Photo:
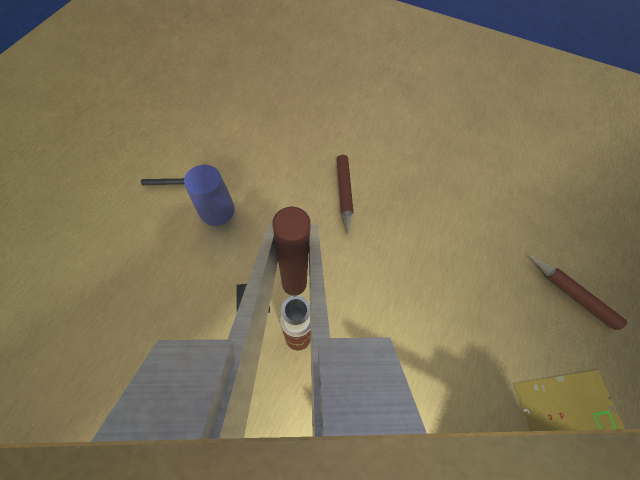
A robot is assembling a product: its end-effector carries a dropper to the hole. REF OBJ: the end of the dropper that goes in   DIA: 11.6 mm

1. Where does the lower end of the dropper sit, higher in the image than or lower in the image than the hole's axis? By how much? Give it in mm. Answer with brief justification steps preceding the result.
Tip at (294,295), hole at (295,309)
Gap along the axis ≈ 6.6 mm
Pushed straight in, it lands at (295,298)
Its miss has a component of 11.6 px up in the image
Scale that way ≈ 1.51 px/mm
Offset = 11.6 / 1.51 = 7.7 mm
Answer: Higher, 7.7 mm
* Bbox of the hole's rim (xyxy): [284, 299, 306, 320]
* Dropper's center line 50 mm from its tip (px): (293,269)
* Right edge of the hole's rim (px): (306,310)
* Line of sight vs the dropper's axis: 15°
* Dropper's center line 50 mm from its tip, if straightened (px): (292,268)
